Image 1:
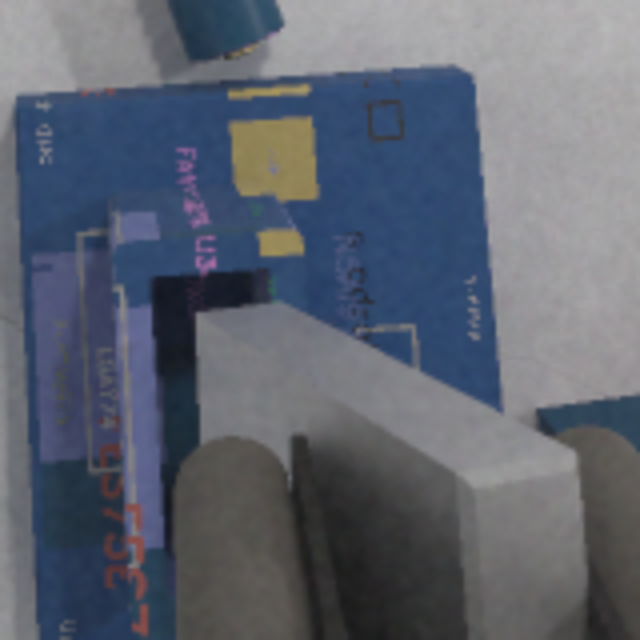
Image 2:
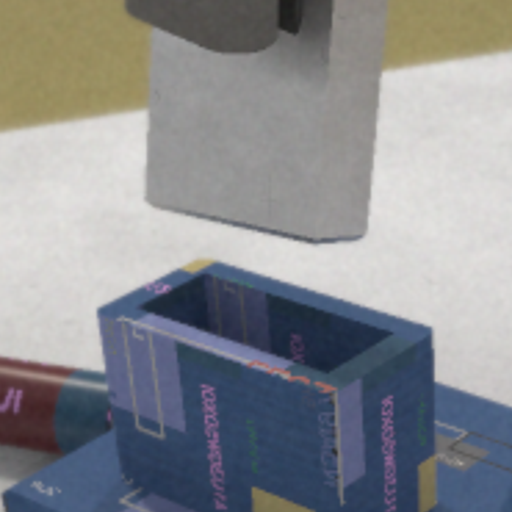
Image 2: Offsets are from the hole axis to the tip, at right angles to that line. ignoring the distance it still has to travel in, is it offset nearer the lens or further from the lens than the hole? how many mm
further from the lens, 2 mm

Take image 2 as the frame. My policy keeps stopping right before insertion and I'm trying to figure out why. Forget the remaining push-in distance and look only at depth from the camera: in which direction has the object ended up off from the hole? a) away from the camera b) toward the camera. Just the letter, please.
a

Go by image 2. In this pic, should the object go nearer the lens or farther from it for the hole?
Nearer

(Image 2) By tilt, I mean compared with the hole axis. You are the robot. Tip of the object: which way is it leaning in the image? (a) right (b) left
b

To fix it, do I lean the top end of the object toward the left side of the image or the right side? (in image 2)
Left side

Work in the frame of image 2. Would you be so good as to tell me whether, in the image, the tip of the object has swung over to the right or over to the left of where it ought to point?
It has swung 9° over to the left.

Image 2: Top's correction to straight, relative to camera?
14° toward the camera.
